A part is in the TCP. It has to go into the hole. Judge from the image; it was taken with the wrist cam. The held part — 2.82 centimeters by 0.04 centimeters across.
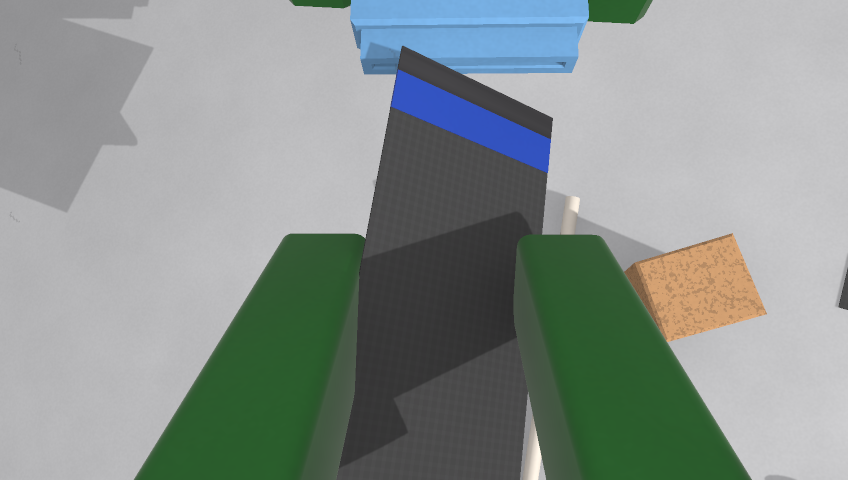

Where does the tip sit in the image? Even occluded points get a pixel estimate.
(482, 84)
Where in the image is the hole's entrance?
(468, 65)
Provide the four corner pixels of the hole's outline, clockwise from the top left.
(375, 64), (562, 63), (561, 66), (375, 68)
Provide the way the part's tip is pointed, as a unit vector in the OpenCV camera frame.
[0.15, -0.94, 0.30]
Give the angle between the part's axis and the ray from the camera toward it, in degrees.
56.6°
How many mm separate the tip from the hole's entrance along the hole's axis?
2 mm
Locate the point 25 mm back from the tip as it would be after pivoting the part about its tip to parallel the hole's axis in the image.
(485, 242)
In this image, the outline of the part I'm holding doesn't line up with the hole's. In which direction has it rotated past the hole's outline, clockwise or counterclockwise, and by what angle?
Clockwise, 31.2°.
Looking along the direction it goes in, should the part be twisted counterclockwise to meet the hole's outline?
Yes.
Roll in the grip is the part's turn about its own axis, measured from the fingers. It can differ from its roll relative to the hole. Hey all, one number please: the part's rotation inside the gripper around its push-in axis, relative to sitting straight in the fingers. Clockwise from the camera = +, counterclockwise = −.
31.5°
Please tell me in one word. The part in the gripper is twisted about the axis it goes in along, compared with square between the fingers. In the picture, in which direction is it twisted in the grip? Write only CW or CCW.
CW
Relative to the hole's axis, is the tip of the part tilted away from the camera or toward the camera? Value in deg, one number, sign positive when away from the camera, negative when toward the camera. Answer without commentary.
4.4
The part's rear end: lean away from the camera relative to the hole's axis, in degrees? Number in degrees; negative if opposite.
-4.4
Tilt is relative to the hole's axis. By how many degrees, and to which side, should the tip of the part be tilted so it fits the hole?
7.6° to the left
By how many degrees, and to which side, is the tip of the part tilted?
7.6° to the right
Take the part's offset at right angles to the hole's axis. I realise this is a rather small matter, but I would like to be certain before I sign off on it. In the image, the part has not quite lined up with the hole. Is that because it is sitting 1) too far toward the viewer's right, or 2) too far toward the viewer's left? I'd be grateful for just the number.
1
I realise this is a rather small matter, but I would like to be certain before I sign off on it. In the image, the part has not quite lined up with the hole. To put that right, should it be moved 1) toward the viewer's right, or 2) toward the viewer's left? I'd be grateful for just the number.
2
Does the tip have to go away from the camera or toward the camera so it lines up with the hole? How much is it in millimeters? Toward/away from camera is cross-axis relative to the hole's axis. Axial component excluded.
toward, 2 mm
